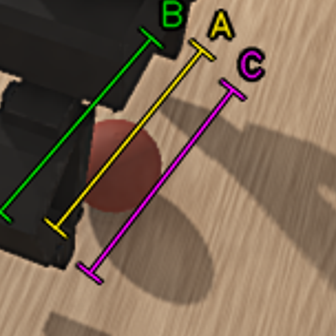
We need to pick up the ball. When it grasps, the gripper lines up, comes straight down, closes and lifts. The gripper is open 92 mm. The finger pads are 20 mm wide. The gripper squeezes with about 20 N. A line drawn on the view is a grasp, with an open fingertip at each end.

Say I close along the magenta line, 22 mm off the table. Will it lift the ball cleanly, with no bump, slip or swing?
No.
